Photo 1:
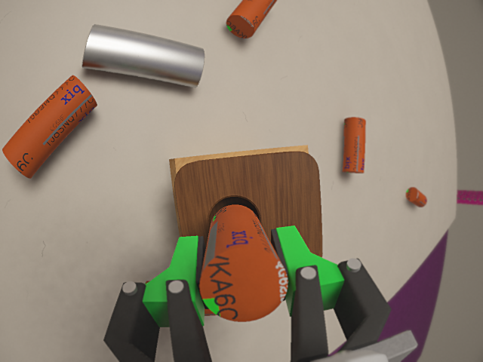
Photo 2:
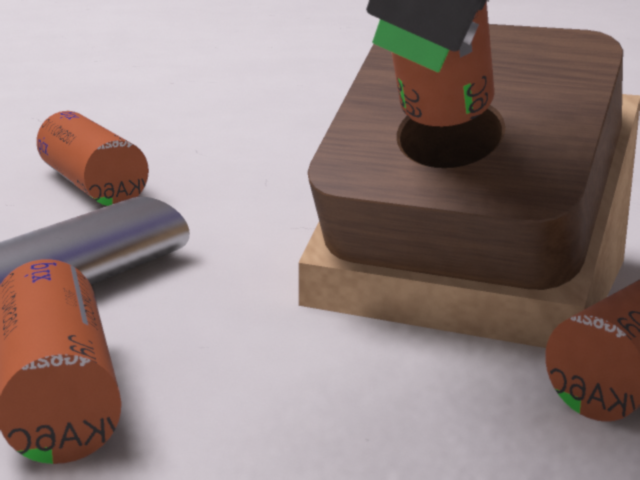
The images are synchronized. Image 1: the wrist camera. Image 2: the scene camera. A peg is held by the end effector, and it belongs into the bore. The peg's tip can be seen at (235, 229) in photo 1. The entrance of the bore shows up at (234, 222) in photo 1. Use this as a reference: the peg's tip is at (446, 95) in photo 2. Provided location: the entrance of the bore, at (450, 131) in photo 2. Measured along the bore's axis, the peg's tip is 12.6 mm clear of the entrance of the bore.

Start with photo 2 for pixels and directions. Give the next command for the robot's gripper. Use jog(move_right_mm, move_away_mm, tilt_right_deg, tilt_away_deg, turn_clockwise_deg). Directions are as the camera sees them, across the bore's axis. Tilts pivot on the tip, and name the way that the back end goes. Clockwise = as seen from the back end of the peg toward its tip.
jog(-0.3, 0.1, 0, 0, 0)

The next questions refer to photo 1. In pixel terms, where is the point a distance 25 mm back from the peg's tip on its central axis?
(237, 246)

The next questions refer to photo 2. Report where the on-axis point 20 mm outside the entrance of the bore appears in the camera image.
(442, 72)

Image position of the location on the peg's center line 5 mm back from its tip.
(444, 80)

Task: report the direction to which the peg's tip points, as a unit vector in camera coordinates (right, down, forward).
[0.18, 0.69, 0.70]

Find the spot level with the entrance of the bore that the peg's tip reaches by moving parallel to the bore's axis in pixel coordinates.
(451, 131)

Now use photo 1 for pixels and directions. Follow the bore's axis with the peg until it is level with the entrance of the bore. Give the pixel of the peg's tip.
(234, 222)

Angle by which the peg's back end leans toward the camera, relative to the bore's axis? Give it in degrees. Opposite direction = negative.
0
